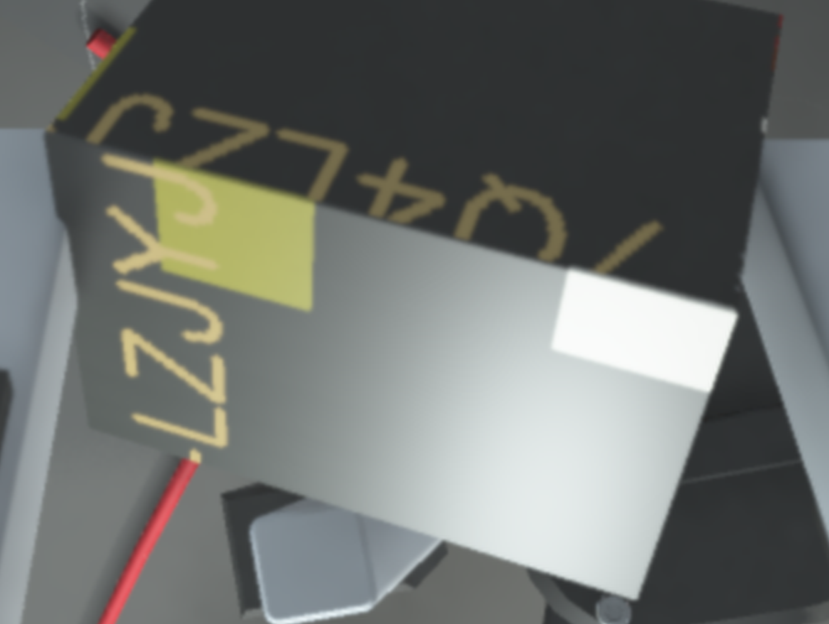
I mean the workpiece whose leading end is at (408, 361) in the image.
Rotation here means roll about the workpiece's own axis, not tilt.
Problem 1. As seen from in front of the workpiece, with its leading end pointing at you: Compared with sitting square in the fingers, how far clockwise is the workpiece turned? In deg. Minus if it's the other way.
-20.0

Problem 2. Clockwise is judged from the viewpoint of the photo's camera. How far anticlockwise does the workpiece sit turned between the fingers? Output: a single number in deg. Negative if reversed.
-20.0
